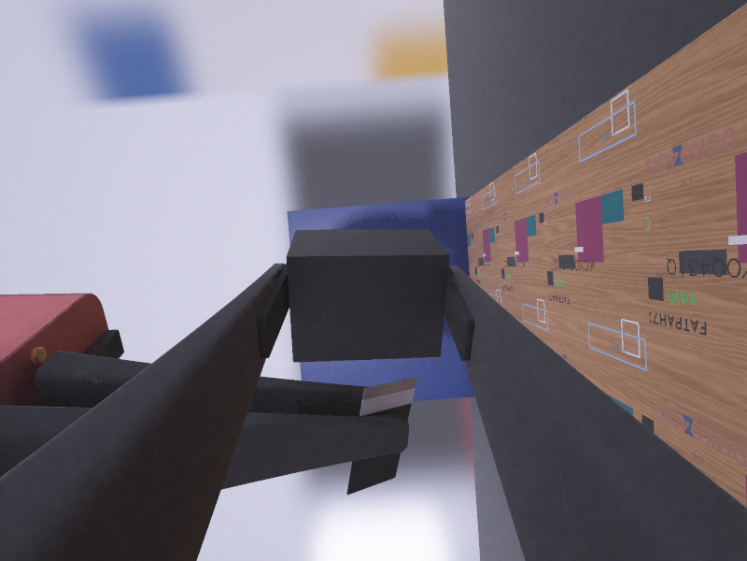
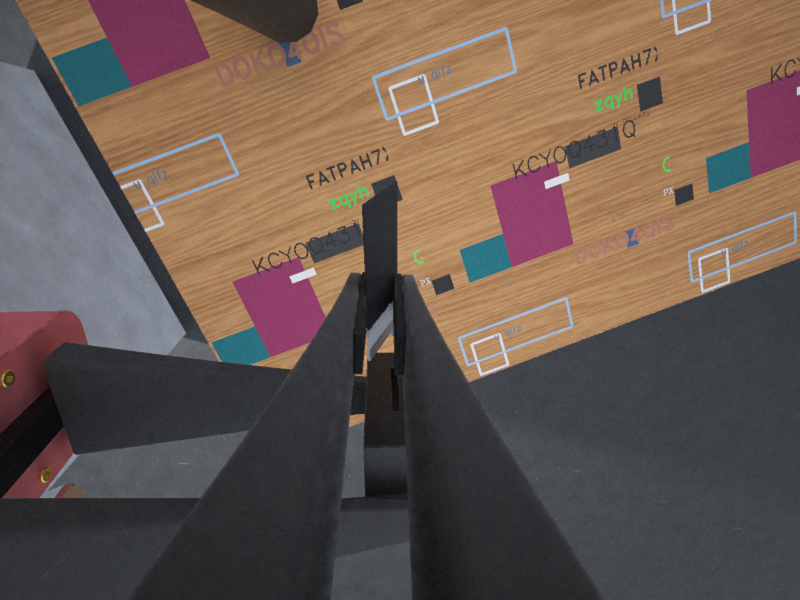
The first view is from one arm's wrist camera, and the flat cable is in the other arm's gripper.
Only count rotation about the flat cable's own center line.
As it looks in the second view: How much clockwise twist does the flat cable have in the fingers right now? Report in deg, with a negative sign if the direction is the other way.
23
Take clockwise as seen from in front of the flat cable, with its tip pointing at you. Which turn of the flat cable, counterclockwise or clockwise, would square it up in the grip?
clockwise
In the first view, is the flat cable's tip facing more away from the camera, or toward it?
toward
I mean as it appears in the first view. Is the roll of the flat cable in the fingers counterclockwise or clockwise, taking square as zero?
counterclockwise
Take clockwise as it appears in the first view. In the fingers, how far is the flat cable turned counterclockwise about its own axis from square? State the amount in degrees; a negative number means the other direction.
23
